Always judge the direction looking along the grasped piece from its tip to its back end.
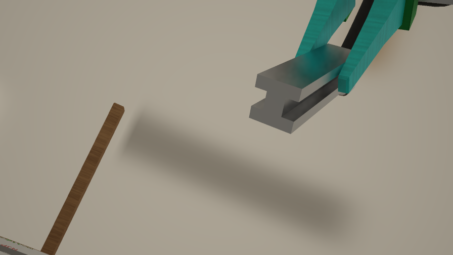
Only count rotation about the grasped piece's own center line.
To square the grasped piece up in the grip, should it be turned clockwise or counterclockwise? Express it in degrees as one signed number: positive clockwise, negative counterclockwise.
-6
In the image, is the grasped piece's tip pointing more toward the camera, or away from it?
Toward
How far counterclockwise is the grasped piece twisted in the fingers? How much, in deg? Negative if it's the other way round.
-6
